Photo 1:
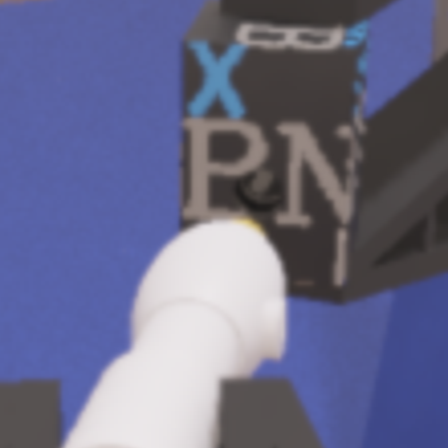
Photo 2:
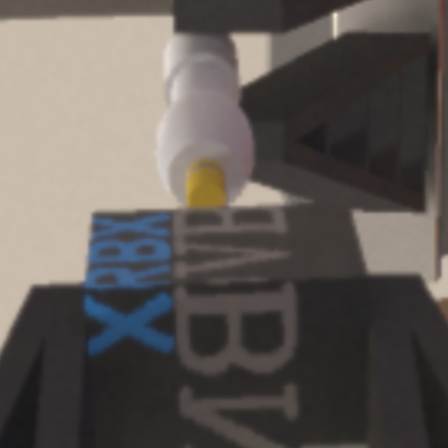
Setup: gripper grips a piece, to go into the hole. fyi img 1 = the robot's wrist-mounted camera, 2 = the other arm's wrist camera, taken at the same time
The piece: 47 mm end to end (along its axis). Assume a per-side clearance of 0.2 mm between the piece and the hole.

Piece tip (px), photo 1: (240, 242)
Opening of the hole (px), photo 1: (258, 193)
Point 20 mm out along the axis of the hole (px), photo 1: (229, 270)
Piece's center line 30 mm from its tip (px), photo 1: (168, 395)
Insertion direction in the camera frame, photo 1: [0.15, -0.45, 0.88]
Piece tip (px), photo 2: (206, 201)
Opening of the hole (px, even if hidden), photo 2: (252, 283)
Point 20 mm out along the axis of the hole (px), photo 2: (243, 200)
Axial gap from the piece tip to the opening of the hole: 23 mm
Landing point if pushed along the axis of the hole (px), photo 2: (212, 298)
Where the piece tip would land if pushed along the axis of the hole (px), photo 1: (273, 155)
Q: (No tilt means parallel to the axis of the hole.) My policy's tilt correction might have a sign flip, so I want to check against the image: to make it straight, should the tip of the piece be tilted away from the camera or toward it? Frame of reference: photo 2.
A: The tip should be tilted toward the camera.
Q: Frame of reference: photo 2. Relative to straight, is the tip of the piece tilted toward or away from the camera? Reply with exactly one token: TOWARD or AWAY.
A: AWAY
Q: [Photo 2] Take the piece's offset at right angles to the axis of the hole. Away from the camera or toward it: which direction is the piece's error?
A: Away from the camera.
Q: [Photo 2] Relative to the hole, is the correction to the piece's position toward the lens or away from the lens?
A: Toward the lens
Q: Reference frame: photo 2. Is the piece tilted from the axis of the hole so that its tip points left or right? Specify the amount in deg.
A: 0°
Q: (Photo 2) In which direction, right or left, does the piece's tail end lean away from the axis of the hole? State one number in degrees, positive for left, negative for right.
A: 0
